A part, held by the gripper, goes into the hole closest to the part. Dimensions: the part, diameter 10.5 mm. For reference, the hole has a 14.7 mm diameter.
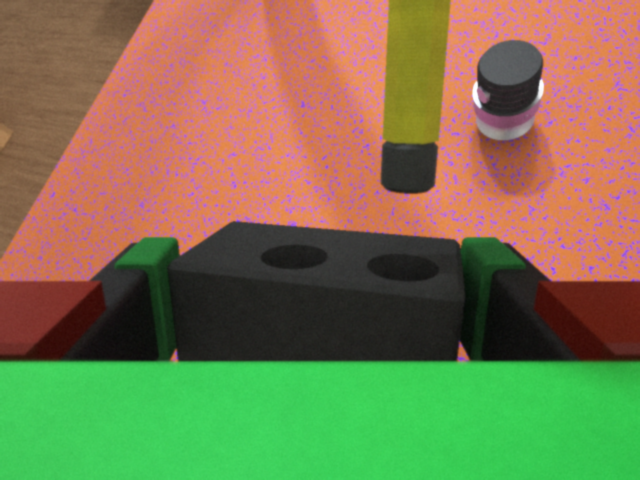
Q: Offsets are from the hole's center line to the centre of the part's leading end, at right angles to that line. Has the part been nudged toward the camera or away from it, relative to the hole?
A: Away from it
